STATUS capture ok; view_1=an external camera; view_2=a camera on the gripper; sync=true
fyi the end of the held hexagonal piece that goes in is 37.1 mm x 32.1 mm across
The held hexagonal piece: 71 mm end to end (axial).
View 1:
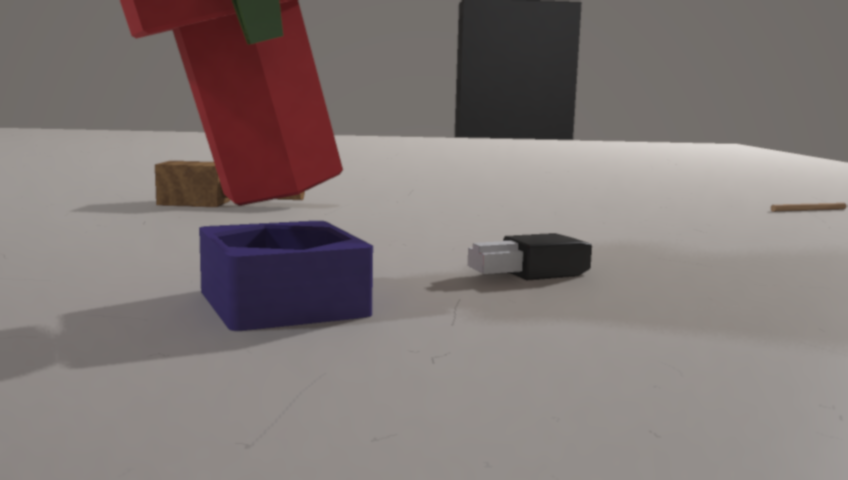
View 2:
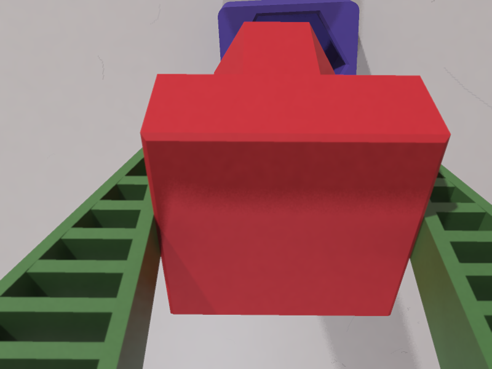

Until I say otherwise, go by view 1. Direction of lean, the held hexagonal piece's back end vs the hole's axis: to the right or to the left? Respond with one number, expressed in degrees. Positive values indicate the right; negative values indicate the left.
-15
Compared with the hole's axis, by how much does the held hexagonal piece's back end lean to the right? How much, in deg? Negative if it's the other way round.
-15
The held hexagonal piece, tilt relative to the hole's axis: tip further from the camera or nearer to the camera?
further
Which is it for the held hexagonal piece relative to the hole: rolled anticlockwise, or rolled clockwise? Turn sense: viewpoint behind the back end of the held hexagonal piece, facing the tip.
clockwise
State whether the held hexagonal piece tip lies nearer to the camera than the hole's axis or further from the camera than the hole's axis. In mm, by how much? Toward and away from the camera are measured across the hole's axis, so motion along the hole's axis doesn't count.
5.5 mm further
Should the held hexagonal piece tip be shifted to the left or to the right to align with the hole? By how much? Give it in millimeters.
0.5 mm left
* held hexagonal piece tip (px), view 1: (283, 185)
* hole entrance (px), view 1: (282, 236)
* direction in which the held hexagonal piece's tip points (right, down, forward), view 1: [0.22, 0.93, 0.30]
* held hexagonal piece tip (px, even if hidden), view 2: (274, 70)
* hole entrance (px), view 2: (288, 67)
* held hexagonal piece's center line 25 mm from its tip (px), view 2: (277, 115)
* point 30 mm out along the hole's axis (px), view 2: (294, 89)
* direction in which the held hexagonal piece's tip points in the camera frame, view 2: [0.01, -0.66, 0.75]
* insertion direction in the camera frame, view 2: [0.02, -0.42, 0.91]
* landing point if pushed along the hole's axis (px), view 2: (273, 61)
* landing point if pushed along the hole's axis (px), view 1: (284, 232)
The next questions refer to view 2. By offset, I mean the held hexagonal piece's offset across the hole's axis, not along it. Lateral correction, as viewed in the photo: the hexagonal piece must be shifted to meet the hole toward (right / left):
Right
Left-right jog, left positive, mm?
-5.3 mm
